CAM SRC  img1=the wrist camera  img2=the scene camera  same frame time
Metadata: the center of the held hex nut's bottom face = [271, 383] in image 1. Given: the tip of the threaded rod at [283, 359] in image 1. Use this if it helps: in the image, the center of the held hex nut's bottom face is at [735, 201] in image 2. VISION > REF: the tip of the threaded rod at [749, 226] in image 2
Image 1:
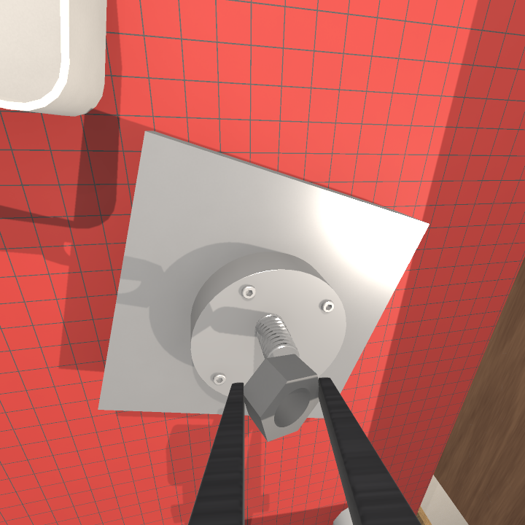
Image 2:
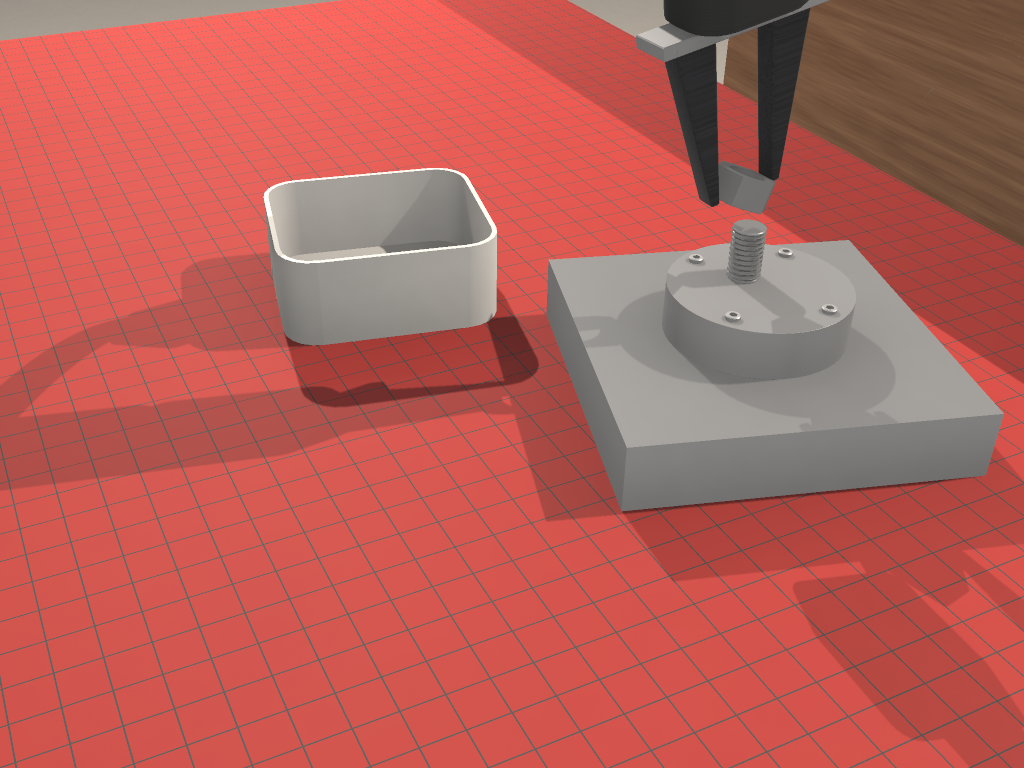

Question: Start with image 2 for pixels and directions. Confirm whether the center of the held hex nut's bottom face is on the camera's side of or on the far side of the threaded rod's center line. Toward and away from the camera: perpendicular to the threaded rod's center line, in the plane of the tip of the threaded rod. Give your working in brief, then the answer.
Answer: Image 2: leading end at [735, 201], threaded rod at [749, 226]
Image 1: leading end at [271, 383], threaded rod at [283, 359]
Let g be the gap along the axis, d the offset away from image 2's camera, and s the offset to the right in image 2
s ≈ -7.8 mm
In image 2 it looks 10.2 mm out along the axis: 0.9 g + 0.43 d = 10.2
In image 1 it looks -7.9 mm across the axis (right is positive): 0.86 d + 0.52 s = -7.9
Solving: g = 13.5 mm, d = -4.5 mm
So: Camera's side
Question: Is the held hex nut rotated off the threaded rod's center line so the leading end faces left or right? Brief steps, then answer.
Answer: Leading end at [735, 201]
10 mm back along its center line: [744, 180]
If it were straight, that would be at [738, 180]
The difference has a component of 6.0 px right
At about 2.29 px/mm, that's 6.0 / 2.29 = 2.6 mm
Its tail end leans asin(2.6 / 10) = 15° that way, so its leading end points left
So: Left
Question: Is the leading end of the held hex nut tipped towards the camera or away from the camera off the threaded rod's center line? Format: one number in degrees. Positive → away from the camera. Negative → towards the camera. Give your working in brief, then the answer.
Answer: Leading end at [735, 201]
10 mm back along its center line: [744, 180]
If it were straight, that would be at [738, 180]
The difference has a component of 2.1 px away from the camera
At about 0.91 px/mm, that's 2.1 / 0.91 = 2.3 mm
Its tail end leans asin(2.3 / 10) = 13° that way, so its leading end points towards the camera
So: -13
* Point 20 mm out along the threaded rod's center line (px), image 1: [297, 395]
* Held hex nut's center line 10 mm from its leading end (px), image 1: [286, 400]
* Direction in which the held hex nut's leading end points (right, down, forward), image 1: [-0.55, -0.33, 0.77]
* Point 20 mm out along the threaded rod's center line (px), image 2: [755, 185]
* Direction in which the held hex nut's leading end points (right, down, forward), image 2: [-0.32, 0.87, 0.37]
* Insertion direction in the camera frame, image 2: [-0.02, 0.83, 0.55]
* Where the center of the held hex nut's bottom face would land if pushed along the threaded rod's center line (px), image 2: [731, 228]
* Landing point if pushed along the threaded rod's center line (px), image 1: [264, 360]
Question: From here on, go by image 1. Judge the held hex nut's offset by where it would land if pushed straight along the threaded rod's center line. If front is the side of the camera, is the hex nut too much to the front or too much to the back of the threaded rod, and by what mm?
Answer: Too much to the front, 4.1 mm.
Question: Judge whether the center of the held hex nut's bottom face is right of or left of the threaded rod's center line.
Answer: Left
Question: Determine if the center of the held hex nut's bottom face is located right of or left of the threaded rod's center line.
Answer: Left
